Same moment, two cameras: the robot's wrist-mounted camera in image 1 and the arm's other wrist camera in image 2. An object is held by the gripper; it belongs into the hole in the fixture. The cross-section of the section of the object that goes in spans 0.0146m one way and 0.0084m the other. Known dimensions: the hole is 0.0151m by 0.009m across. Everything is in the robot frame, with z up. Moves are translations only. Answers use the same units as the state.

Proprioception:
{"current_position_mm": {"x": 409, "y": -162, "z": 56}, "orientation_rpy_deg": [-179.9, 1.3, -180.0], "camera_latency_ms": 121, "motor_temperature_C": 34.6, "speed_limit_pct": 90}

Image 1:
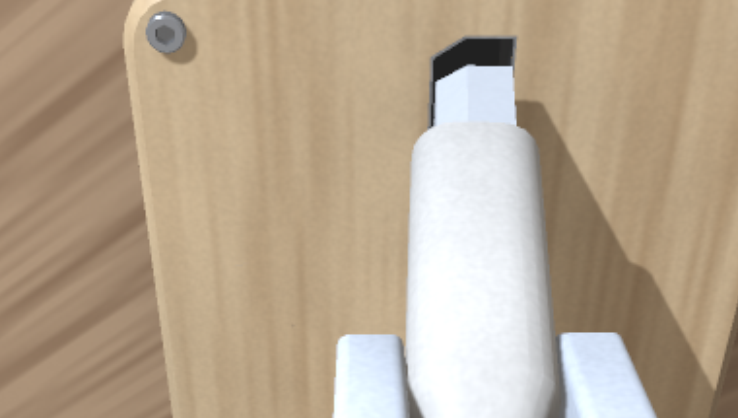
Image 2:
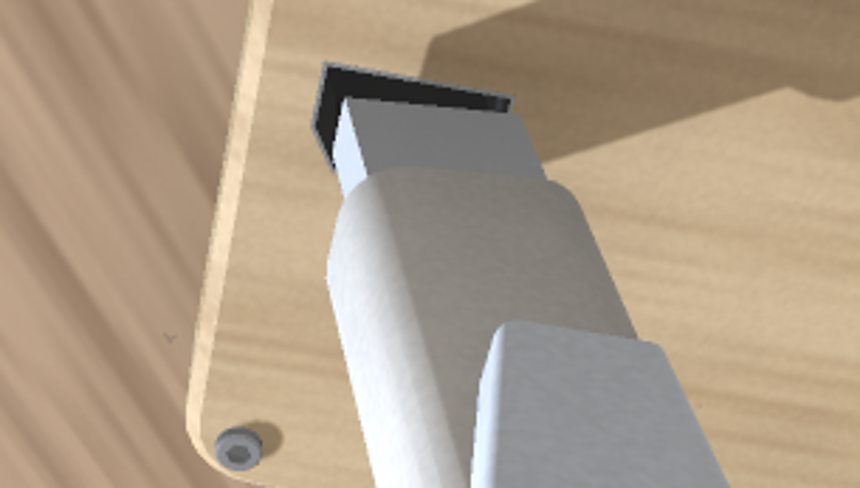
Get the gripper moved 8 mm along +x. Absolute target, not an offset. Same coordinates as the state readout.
{"x": 417, "y": -162, "z": 56}
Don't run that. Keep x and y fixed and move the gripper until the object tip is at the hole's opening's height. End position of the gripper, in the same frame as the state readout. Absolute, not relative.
{"x": 409, "y": -162, "z": 53}
